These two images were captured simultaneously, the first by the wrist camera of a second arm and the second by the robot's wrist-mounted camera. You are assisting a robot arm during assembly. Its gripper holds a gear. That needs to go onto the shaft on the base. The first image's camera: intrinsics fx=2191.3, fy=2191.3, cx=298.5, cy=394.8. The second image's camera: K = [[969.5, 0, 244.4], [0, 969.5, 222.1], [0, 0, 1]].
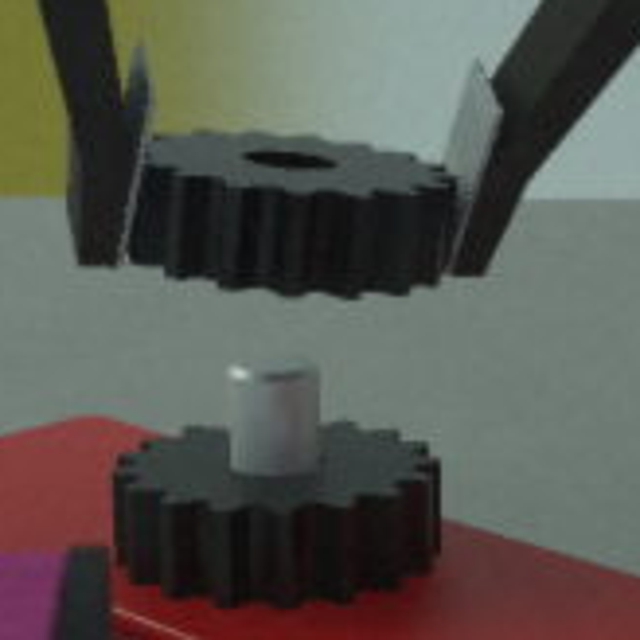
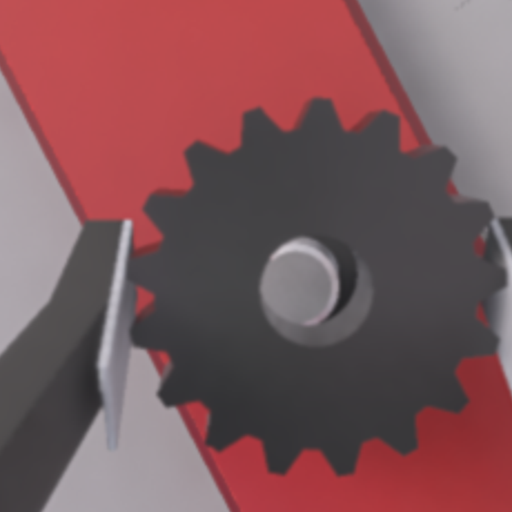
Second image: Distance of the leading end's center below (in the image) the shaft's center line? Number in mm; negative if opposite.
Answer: -3
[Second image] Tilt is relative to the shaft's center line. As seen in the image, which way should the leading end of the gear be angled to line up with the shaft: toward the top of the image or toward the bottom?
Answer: bottom
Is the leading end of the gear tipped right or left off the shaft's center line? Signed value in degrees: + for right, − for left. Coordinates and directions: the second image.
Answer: -6
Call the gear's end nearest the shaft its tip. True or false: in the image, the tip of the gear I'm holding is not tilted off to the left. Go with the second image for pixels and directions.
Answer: False
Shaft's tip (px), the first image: (273, 363)
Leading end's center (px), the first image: (281, 258)
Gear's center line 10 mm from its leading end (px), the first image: (287, 190)
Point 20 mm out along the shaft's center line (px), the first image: (270, 226)
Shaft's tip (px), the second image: (295, 287)
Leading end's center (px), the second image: (307, 275)
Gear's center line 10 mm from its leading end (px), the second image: (313, 286)
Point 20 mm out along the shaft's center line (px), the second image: (289, 302)
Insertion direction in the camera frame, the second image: [0.09, -0.04, 1.00]
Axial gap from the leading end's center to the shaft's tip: 15 mm
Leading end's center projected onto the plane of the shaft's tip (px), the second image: (310, 266)
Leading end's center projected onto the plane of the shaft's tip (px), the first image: (283, 356)
